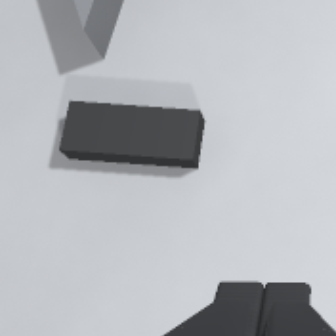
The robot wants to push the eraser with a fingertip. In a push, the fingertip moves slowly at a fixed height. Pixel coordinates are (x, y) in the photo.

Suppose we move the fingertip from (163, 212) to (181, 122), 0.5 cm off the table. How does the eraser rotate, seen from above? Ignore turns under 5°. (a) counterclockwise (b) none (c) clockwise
a
